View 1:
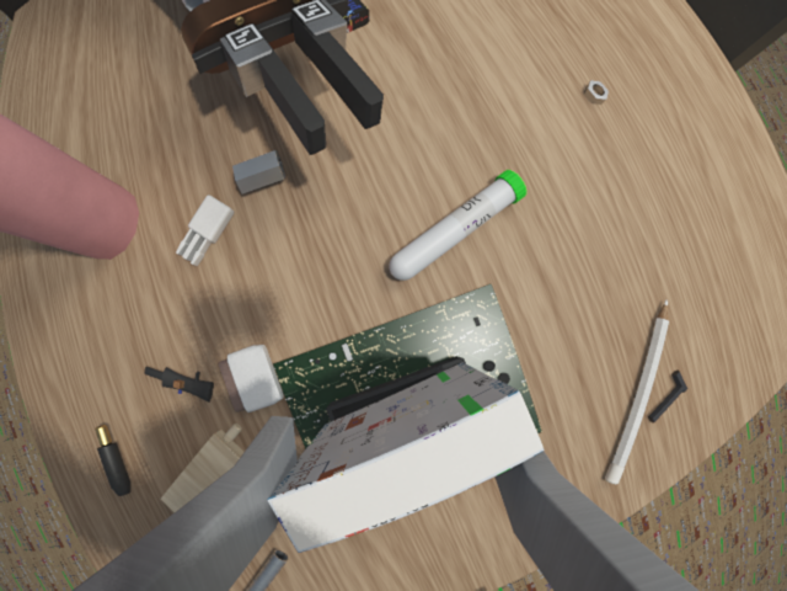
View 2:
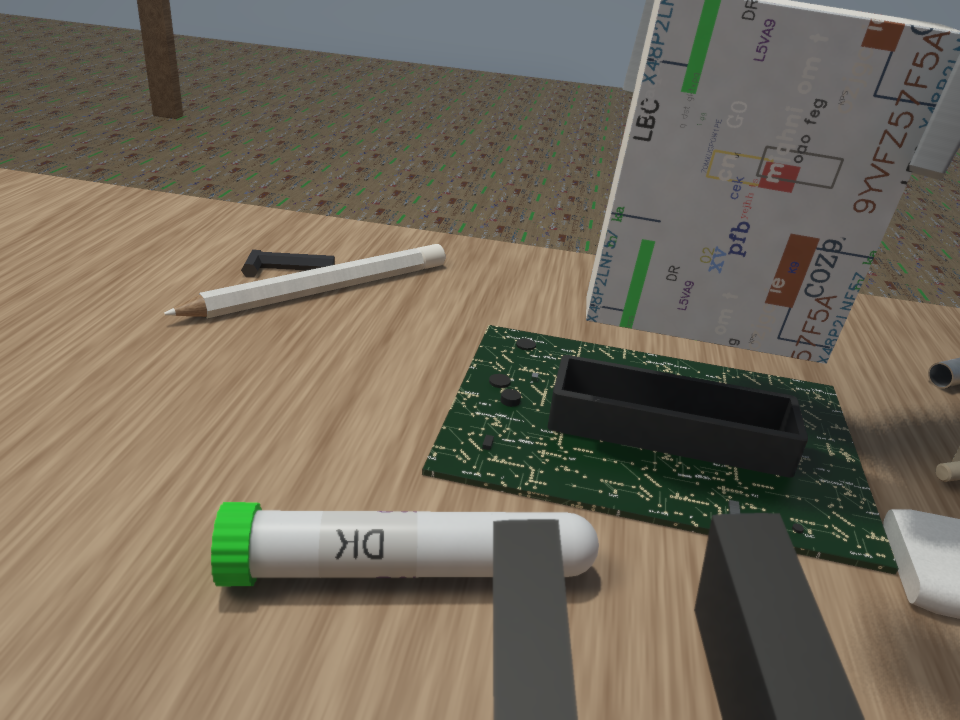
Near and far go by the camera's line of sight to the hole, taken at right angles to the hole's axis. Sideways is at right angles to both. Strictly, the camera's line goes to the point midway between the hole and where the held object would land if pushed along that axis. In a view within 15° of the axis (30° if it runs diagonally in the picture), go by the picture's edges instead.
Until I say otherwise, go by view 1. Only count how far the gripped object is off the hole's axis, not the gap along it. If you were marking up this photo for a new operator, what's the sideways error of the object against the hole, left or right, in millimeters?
Left, 2 mm

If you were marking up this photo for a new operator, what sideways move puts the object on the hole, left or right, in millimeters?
Right, 2 mm

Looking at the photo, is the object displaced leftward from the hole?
Yes

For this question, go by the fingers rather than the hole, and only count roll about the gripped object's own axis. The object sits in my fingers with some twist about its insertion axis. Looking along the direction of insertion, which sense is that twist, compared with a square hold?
Counterclockwise

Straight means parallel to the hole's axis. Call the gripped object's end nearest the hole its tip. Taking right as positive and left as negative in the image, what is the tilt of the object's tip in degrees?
3°

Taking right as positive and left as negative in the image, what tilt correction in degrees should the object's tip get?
-3°

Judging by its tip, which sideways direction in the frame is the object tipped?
Right

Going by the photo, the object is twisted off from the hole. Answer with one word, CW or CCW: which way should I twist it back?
CW

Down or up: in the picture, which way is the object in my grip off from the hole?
up
